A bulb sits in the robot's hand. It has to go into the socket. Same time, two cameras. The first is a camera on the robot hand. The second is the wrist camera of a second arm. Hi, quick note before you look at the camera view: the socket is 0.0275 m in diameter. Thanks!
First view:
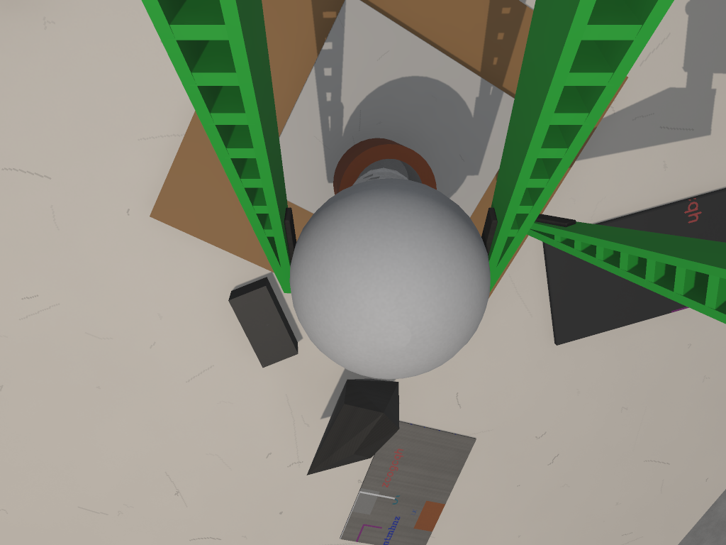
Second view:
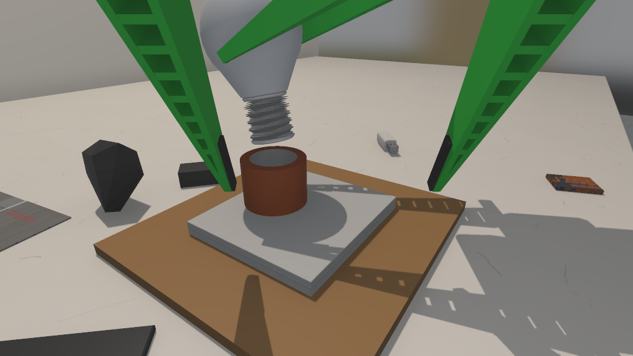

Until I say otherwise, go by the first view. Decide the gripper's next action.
Swing the bulb's tail end 7.5 deg to the right and 9.6 deg toward the top of the picture, pivoting on its leading end. Shift the bulb 4.0 mm to the right. Then guide it straight in.
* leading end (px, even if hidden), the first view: [382, 201]
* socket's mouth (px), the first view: [388, 195]
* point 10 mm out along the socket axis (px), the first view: [393, 200]
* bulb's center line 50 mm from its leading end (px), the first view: [387, 265]
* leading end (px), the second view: [273, 139]
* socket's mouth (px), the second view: [273, 157]
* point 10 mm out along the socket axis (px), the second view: [272, 140]
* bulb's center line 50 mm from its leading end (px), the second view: [255, 48]
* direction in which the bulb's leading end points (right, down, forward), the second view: [0.15, 0.95, 0.28]
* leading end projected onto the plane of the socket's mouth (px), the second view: [274, 154]
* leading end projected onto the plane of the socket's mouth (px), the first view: [378, 196]
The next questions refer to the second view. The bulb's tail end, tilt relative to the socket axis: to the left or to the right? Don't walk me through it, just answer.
left
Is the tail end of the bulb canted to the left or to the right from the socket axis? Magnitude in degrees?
left, 7.5 deg
